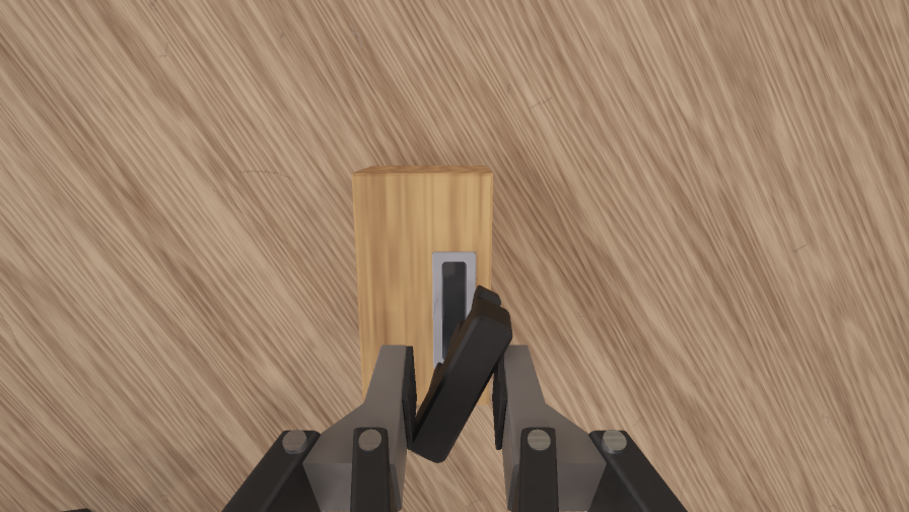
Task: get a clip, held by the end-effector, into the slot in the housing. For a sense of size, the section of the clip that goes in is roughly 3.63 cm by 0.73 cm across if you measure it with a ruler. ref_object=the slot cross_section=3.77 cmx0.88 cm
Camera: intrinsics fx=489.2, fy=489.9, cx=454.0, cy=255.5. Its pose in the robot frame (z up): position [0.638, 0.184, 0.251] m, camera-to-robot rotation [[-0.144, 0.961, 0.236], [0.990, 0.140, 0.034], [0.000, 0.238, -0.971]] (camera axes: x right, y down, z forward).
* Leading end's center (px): (465, 333)
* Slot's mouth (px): (454, 312)
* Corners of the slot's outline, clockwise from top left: (441, 261), (466, 261), (466, 361), (442, 361)
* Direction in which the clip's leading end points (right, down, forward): [0.07, -0.21, 0.98]
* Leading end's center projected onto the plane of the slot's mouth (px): (464, 312)
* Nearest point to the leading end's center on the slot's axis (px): (454, 334)
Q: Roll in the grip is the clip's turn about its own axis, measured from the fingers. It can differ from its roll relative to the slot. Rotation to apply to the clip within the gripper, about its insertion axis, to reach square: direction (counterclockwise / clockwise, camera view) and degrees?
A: counterclockwise, 26°
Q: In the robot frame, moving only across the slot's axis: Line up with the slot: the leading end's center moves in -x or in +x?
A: +x
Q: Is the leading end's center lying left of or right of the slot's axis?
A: Right
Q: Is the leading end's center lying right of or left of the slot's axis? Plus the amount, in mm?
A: 3.7 mm right
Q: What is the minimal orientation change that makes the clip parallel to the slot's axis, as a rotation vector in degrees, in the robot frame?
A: [-4, 1, 0]
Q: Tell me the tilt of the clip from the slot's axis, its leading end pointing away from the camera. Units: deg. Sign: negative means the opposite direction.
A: 2
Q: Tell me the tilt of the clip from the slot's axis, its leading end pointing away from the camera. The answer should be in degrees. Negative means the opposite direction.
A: 2
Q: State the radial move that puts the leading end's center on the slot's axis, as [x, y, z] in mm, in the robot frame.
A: [0.8, -3.6, 0.0]
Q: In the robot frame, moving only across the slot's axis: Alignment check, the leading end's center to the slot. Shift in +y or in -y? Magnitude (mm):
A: 3.6 mm -y
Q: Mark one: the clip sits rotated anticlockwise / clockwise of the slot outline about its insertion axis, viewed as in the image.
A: clockwise
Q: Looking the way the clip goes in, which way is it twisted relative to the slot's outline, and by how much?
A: Clockwise, 26°
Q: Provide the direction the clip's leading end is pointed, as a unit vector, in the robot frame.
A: [0.02, 0.07, -1.00]
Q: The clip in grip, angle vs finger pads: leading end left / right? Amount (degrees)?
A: 4° right
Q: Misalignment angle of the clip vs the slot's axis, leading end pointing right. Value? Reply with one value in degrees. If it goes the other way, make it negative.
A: 4
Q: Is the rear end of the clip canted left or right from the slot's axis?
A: Left
